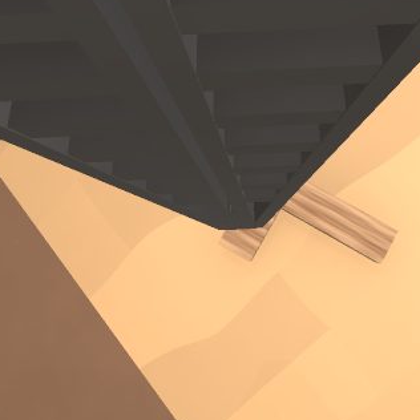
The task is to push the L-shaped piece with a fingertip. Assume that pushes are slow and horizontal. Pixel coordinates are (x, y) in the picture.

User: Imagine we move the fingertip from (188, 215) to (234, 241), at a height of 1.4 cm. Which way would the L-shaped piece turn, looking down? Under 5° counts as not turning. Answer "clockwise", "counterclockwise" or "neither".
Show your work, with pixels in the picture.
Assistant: In the picture, it goes mostly right.
The center of mass is at (301, 215).
The push's line passes below the center of mass.
Pushing right, below the center of mass, turns it counterclockwise.
Answer: counterclockwise
